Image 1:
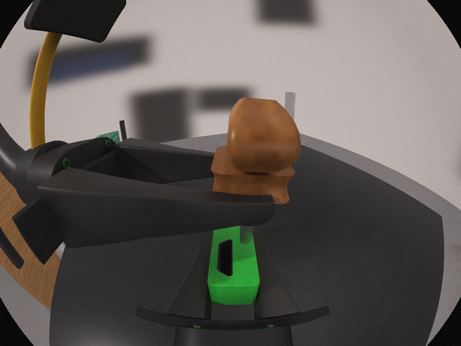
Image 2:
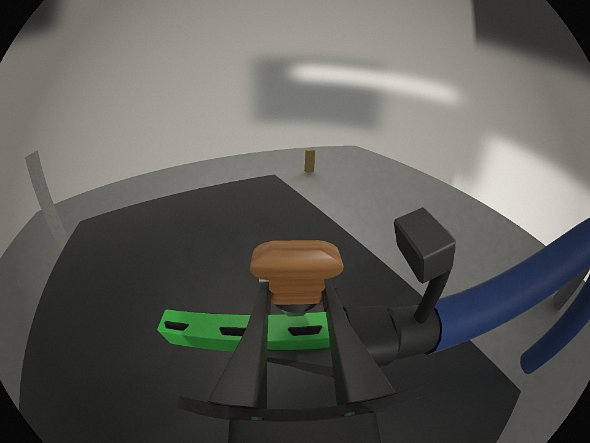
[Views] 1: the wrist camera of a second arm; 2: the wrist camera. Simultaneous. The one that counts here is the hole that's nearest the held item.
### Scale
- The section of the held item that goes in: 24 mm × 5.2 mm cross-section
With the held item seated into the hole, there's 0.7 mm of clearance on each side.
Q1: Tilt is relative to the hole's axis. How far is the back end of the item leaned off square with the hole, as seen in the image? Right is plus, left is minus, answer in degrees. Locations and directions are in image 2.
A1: 4°
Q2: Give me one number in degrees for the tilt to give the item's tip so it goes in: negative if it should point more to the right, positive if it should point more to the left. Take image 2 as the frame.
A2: -4°
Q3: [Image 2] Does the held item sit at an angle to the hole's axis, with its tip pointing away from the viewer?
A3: No
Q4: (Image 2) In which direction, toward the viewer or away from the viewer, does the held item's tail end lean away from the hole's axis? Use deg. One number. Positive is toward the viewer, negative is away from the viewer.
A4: -2
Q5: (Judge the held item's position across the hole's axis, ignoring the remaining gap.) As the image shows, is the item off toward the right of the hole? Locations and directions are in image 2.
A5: No
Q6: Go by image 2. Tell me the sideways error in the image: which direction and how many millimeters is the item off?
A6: Left, 6.4 mm
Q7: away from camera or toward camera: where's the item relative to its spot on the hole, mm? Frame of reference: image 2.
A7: away from camera, 9.4 mm
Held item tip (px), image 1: [242, 235]
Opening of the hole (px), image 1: [225, 256]
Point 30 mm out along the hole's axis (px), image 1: [223, 211]
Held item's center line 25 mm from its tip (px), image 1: [246, 196]
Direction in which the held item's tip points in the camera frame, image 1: [-0.03, 0.91, 0.42]
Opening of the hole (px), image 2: [305, 330]
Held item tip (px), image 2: [295, 314]
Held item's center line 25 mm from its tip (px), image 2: [295, 293]
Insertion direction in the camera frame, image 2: [0.05, 0.85, 0.53]
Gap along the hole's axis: 9.9 mm
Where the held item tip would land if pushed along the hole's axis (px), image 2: [296, 321]
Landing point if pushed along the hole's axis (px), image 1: [241, 247]
